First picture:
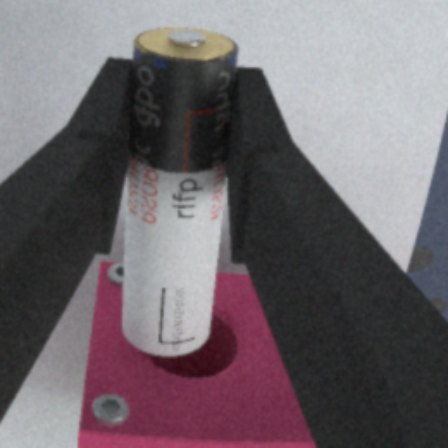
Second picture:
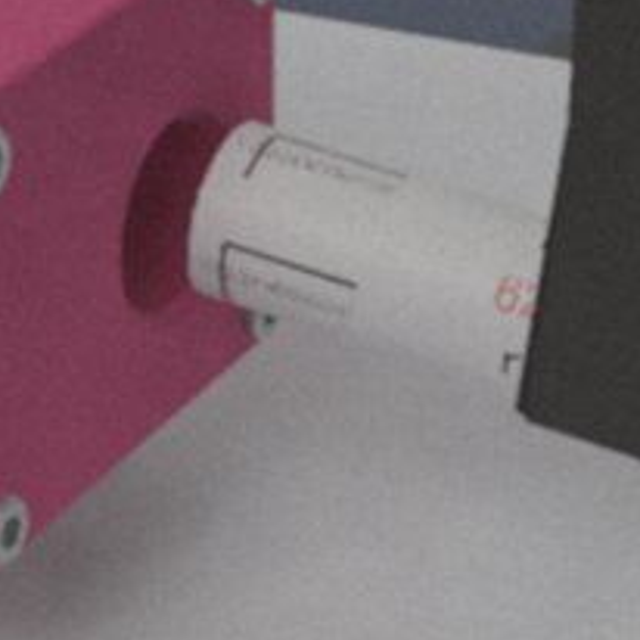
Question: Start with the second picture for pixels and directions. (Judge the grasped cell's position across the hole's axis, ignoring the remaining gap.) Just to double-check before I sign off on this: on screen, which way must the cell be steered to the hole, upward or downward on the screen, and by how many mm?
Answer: Downward, 2.5 mm
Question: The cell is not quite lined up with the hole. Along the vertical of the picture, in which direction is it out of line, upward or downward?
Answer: Upward
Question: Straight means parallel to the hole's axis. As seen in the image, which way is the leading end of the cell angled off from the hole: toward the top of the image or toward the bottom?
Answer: top
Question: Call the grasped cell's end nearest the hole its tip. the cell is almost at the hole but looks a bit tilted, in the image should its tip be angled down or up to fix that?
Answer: its tip should be angled down.
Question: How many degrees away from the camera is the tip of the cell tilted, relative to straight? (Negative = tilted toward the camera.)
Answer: -7°
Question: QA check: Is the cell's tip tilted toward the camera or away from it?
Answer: The tip is tilted 7° toward the camera.
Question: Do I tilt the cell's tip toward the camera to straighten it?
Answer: No.
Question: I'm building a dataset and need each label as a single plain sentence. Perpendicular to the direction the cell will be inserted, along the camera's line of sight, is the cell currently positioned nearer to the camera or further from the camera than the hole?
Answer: It is positioned further from the camera.
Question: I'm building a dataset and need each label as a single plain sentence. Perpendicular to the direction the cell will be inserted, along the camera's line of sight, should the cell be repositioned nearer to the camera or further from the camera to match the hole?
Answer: It should be repositioned nearer to the camera.
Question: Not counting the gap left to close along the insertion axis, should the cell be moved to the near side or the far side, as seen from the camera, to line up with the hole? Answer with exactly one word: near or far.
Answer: near
